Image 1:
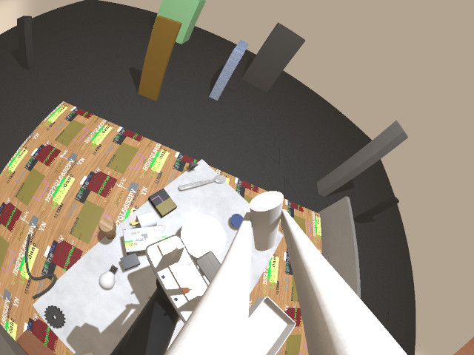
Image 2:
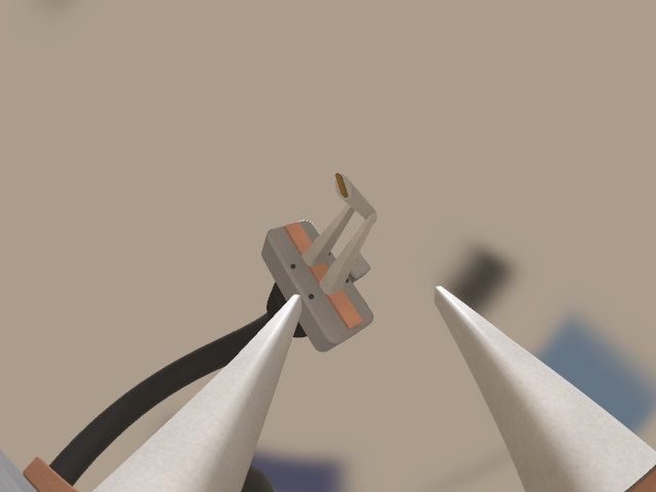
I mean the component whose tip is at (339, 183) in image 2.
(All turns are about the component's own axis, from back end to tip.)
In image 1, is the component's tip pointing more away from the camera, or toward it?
Away
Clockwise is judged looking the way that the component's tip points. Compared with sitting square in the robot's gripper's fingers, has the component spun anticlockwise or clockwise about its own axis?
Anticlockwise
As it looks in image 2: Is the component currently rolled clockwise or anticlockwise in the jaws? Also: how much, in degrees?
Clockwise, 19°
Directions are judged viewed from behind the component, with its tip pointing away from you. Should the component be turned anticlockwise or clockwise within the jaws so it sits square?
Clockwise
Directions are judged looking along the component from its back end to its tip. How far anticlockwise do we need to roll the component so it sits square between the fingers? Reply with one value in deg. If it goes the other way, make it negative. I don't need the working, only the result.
-19
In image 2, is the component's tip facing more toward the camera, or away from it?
Toward
